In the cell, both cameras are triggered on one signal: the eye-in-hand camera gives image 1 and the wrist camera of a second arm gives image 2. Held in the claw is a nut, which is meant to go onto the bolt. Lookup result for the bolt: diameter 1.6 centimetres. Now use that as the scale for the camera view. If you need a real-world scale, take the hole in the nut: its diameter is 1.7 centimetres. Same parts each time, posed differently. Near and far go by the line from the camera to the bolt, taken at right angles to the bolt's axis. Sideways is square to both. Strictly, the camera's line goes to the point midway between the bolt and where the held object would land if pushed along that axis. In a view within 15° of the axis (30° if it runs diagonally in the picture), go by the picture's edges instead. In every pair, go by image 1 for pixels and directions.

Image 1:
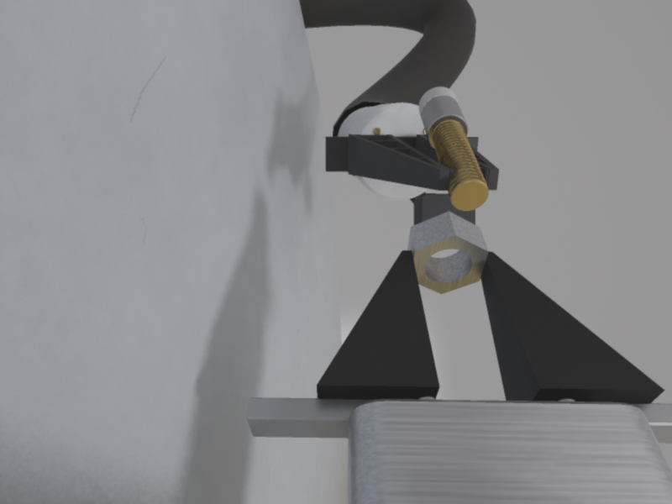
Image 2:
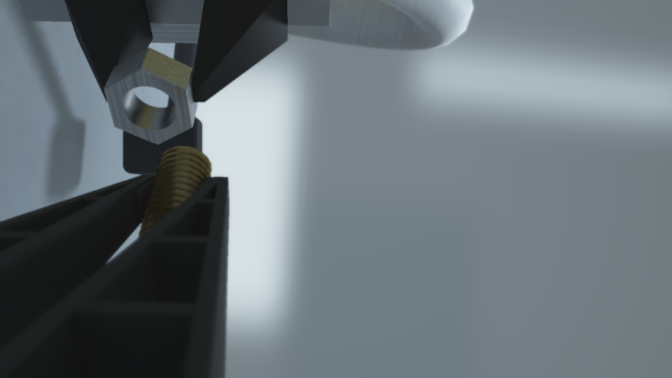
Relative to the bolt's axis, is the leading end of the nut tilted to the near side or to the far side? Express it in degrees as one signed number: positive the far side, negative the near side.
0
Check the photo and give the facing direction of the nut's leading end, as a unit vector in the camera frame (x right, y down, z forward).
[0.02, -0.67, 0.74]
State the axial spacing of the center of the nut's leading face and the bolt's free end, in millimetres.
22

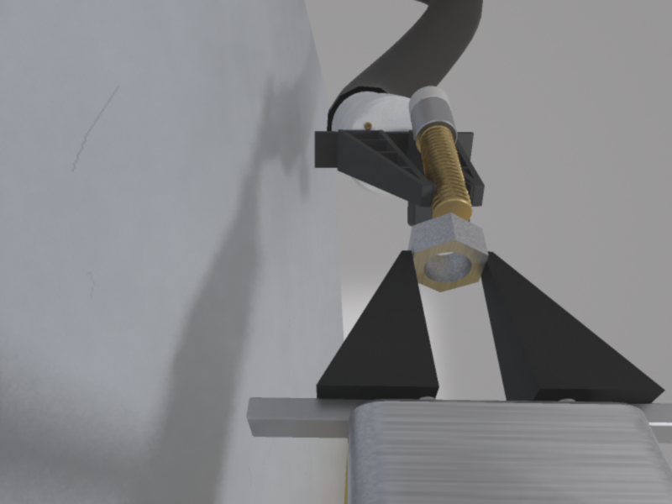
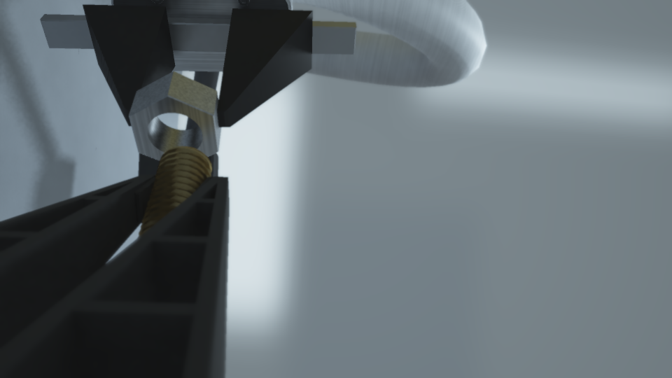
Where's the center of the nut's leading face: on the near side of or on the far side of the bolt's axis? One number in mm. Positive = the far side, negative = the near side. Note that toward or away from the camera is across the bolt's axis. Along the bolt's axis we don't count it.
1
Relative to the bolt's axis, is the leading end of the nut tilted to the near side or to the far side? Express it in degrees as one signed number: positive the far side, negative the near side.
-1
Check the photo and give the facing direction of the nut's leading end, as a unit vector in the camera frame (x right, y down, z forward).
[0.05, -0.74, 0.67]
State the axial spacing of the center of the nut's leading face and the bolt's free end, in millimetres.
12

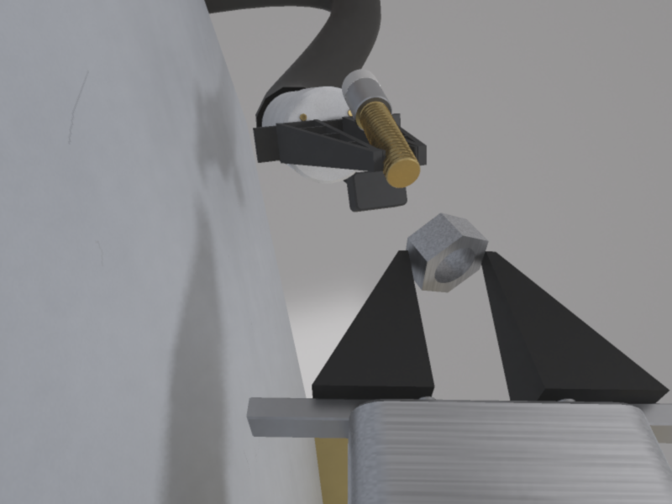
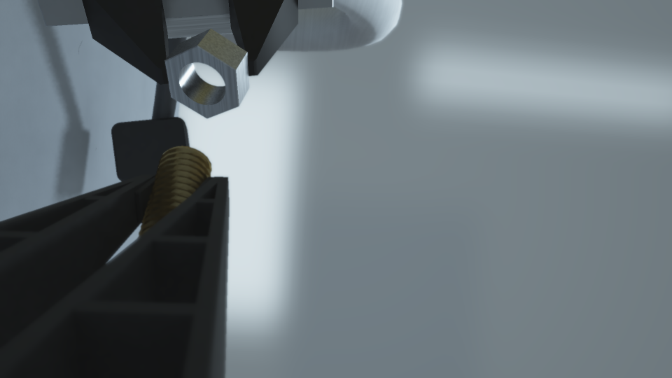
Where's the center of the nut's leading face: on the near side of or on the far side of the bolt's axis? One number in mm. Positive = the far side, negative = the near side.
4
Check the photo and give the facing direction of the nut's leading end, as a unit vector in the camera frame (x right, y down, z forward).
[-0.40, -0.64, 0.66]
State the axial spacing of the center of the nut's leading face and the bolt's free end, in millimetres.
39
